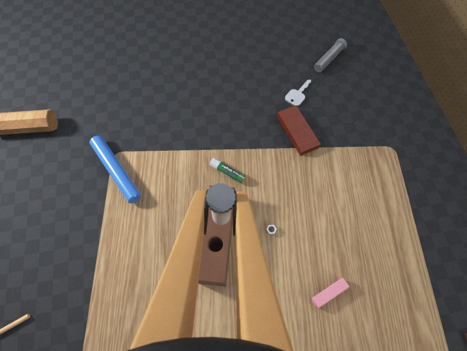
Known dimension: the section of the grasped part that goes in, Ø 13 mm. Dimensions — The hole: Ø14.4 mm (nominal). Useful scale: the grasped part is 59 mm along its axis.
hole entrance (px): (215, 244)
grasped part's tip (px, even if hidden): (221, 216)
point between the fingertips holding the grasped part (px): (221, 202)
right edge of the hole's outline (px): (223, 244)
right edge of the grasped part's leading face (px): (229, 216)
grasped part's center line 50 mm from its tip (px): (220, 200)
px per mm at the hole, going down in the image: 1.0
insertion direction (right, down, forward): [0.00, 0.41, 0.91]
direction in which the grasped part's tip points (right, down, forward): [-0.03, 0.30, 0.95]

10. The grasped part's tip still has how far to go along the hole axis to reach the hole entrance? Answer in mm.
Unclear when looking along the axis: probably 66 to 99 mm. A side view would help.
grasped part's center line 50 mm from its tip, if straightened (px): (217, 190)
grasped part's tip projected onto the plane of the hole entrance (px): (224, 243)
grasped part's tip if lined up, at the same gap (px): (208, 217)

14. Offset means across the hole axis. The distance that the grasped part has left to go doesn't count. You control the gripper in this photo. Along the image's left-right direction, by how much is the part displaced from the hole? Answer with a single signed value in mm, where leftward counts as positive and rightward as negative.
-9.0 mm

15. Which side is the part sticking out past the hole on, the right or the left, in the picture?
right

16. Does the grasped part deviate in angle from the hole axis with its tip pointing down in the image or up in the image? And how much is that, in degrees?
up, 7.0 deg

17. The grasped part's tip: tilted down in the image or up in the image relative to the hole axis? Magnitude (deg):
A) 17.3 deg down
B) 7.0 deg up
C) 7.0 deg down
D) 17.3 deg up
B
